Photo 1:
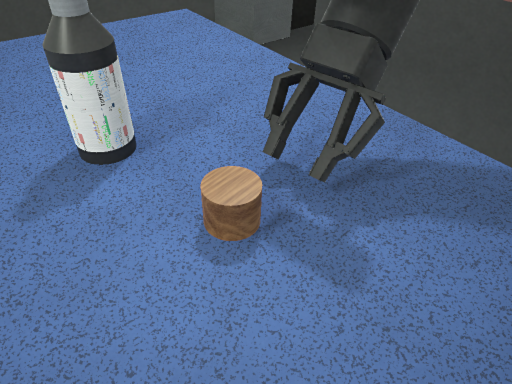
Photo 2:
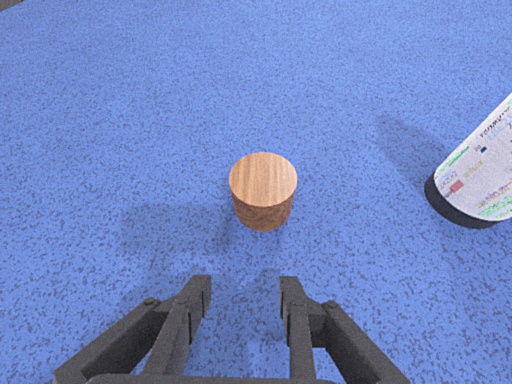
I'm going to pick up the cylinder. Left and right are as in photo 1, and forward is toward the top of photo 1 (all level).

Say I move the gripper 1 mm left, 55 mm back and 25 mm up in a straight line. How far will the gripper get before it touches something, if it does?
All the way
